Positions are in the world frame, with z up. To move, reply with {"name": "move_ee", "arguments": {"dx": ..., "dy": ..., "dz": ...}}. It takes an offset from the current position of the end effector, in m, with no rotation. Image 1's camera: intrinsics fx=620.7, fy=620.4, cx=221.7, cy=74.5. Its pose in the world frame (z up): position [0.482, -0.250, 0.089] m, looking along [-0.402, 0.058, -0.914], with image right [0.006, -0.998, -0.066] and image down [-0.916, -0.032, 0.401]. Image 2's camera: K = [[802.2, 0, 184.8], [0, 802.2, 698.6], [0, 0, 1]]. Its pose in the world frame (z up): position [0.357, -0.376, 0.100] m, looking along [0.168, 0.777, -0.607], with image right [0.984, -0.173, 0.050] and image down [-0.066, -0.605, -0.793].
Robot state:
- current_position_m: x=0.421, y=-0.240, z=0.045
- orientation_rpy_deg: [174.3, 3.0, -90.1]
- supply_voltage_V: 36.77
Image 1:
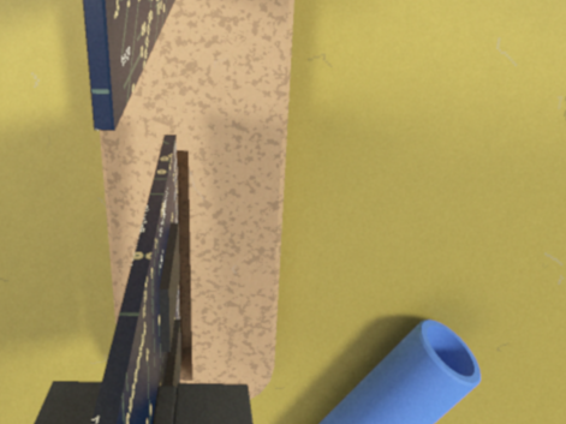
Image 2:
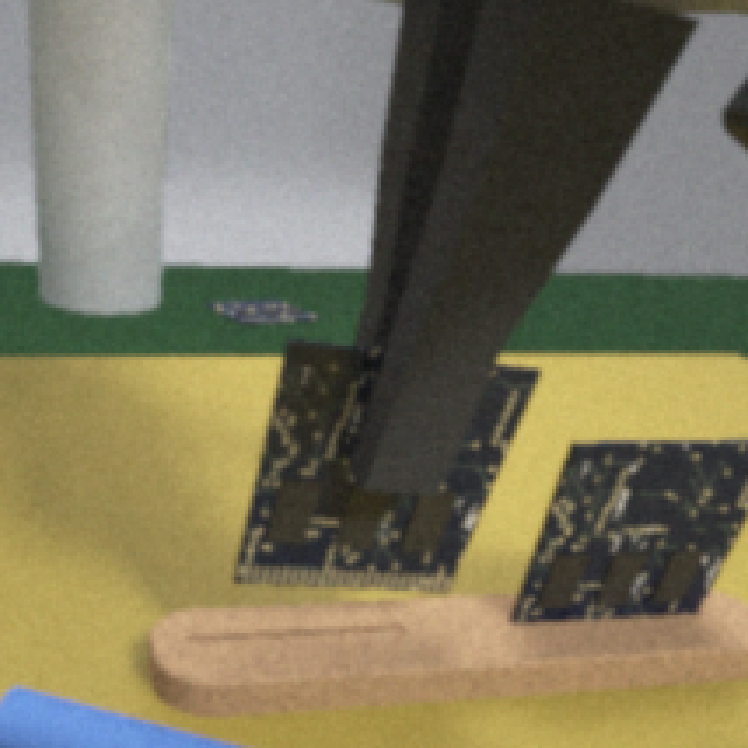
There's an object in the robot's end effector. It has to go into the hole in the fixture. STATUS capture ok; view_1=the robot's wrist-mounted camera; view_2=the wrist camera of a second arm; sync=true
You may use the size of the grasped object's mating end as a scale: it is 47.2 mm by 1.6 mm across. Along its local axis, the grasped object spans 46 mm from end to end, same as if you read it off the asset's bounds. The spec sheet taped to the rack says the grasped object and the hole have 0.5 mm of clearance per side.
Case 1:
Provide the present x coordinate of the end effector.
0.421 m
